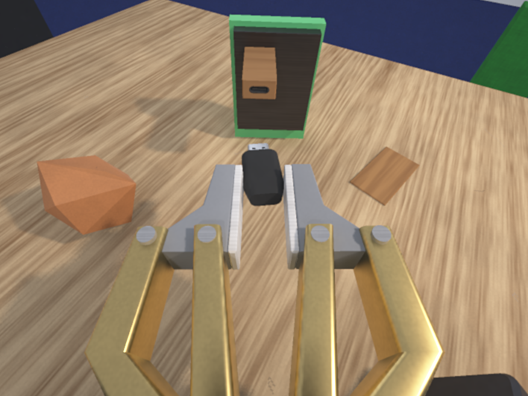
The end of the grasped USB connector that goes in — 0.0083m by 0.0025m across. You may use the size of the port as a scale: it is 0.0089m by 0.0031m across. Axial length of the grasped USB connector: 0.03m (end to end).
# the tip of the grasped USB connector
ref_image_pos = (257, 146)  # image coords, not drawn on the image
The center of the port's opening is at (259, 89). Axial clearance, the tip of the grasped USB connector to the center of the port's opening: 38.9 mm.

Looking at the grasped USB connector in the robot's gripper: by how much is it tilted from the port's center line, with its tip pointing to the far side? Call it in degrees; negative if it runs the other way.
10.6

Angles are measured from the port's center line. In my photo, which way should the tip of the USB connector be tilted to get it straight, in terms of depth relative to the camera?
Toward the camera

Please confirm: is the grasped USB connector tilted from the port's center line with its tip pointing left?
Yes

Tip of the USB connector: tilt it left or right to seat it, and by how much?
Right by 5.1°

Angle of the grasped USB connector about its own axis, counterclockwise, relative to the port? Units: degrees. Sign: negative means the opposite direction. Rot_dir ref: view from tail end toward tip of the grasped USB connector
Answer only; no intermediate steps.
2.3

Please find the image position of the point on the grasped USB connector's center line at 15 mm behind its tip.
(261, 169)

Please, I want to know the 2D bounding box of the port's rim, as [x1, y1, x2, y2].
[250, 86, 268, 92]

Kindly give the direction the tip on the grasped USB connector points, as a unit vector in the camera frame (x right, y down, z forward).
[-0.09, -0.64, 0.77]

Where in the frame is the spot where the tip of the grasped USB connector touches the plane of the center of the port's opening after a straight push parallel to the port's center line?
(258, 89)

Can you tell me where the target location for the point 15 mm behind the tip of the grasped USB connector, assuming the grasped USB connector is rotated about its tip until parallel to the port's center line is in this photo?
(257, 175)
